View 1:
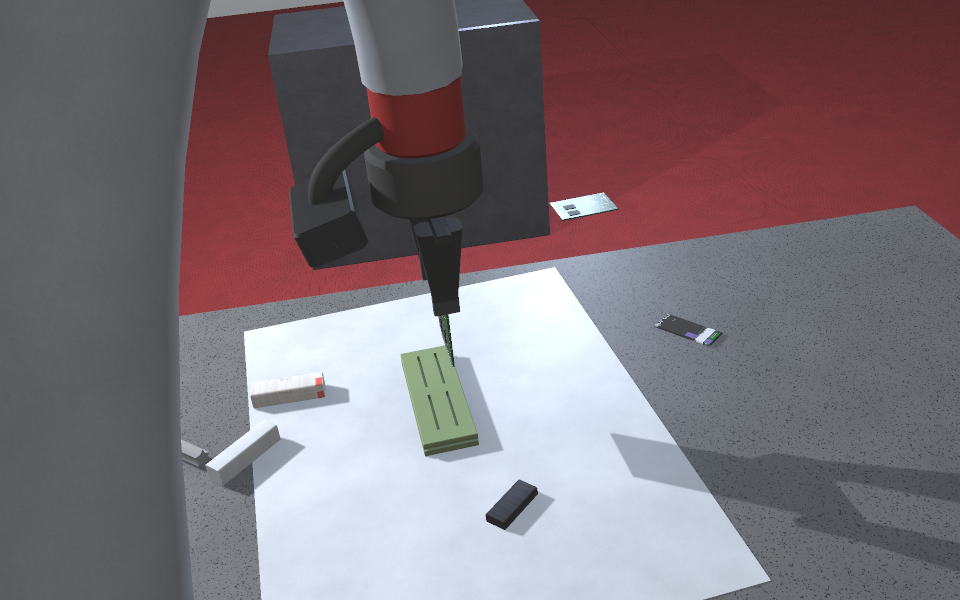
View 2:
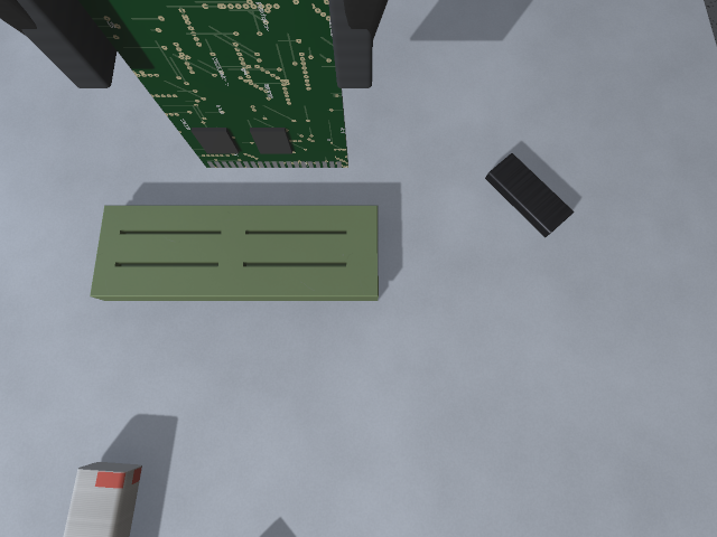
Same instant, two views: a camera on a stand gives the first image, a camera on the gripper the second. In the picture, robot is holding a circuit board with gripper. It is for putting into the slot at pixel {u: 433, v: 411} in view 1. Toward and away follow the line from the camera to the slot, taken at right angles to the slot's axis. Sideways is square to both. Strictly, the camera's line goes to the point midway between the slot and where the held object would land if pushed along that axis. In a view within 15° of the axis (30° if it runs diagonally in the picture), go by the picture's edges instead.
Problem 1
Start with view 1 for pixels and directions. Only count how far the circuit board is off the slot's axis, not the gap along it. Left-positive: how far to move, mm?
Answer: 16 mm
